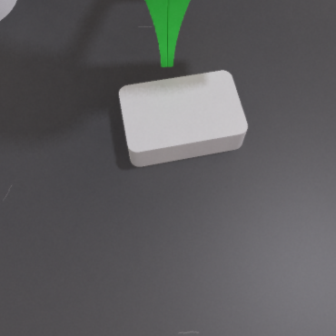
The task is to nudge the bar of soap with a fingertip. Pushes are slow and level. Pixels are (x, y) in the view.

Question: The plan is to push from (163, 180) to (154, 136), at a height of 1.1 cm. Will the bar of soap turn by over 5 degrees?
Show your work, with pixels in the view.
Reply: In the view, it goes mostly up.
The center of mass is at (181, 117).
The push's line passes left of the center of mass.
Pushing up, left of the center of mass, turns it clockwise.
Answer: Yes
